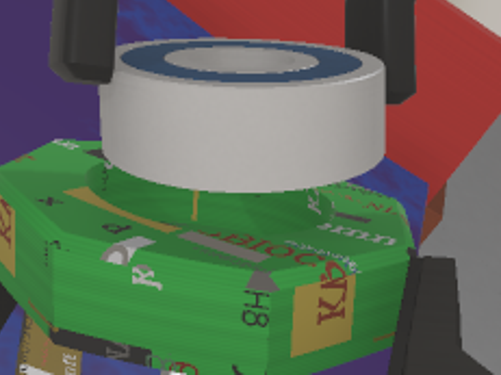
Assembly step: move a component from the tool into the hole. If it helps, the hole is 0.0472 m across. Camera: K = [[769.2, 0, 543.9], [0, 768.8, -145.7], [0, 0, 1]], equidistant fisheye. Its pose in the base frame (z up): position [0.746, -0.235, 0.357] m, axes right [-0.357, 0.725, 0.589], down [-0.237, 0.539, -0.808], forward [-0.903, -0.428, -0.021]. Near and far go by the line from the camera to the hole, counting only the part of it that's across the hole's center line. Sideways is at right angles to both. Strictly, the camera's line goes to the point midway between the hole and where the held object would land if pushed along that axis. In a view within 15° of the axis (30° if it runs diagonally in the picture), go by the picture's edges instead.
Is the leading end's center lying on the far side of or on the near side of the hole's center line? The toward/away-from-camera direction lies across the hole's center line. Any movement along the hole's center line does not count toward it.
near side

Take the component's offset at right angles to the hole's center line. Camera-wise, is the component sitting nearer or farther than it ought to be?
nearer

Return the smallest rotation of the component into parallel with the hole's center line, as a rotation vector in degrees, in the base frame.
[-3, -6, -4]

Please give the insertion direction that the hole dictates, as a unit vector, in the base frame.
[0.00, 0.53, -0.85]

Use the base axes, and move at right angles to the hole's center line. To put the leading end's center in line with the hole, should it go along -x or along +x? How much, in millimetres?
9.1 mm -x

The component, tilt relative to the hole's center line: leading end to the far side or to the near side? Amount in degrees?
4° to the far side

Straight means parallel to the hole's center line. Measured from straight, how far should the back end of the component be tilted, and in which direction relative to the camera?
4°, away from the camera

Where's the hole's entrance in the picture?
(210,191)

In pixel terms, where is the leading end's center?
(243,146)

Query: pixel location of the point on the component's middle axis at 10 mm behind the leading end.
(241,86)

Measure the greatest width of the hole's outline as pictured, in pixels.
253

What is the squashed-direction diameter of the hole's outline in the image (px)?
70

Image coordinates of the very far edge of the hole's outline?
(214,162)

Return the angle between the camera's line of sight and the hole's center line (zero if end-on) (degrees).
74

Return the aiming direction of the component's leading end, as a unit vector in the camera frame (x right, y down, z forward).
[-0.02, 0.99, -0.11]

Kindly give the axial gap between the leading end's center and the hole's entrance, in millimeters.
13.4

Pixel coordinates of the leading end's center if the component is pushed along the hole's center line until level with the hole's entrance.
(237,223)
